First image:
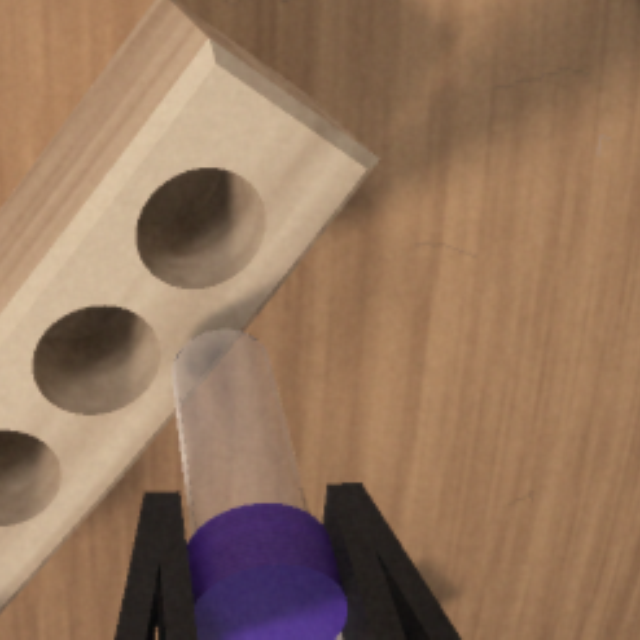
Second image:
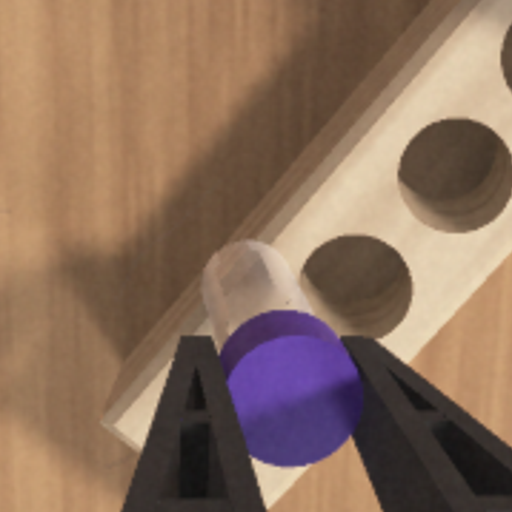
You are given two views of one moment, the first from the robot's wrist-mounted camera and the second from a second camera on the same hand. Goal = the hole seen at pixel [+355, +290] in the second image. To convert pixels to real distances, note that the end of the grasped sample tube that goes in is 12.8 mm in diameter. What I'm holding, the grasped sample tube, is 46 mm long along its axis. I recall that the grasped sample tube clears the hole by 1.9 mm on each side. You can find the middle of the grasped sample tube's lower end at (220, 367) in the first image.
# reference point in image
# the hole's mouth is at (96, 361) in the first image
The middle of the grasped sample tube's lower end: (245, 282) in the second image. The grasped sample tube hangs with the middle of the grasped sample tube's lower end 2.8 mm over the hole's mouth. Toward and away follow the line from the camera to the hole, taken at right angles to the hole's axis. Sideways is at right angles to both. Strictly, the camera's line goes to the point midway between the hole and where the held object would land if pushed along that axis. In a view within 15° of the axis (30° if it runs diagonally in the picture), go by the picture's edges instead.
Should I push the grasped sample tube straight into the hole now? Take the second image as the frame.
No. Tilt the grasped sample tube's tail end 9° to the left, pivoting on its tip. Shift the grasped sample tube 15.6 mm to the right. Then guide it straight in.
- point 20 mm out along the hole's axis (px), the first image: (127, 450)
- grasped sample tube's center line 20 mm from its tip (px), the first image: (238, 460)
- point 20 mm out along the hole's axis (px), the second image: (359, 337)
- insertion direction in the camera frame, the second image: [0.16, -0.37, 0.91]
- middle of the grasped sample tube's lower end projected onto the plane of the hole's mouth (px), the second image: (246, 276)
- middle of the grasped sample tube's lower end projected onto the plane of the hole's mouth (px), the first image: (215, 356)
